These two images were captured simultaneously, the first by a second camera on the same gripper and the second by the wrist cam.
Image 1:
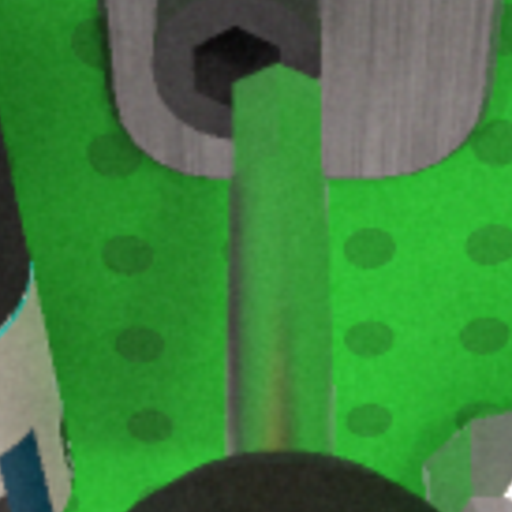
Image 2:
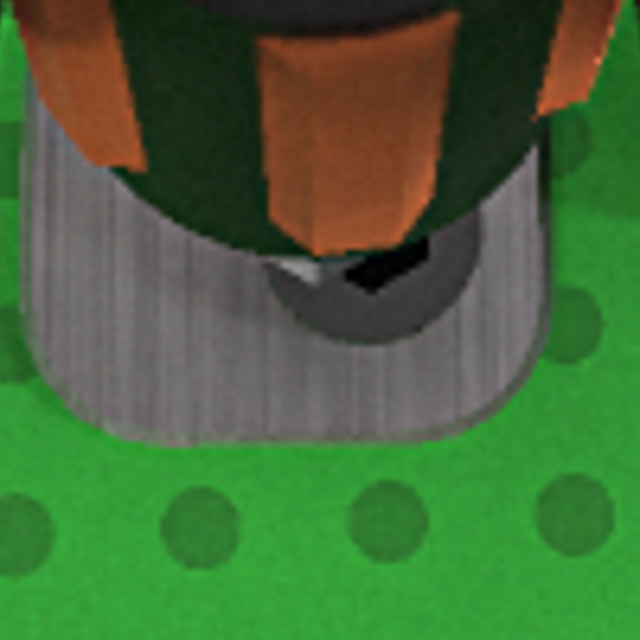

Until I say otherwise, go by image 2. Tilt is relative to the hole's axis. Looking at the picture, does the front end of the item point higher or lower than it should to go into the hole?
lower
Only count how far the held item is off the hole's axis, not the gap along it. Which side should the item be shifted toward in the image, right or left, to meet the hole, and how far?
Right, 3.3 mm
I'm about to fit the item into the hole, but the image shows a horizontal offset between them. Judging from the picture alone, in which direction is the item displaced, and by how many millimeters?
Left, 3.3 mm.
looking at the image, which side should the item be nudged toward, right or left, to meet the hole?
right
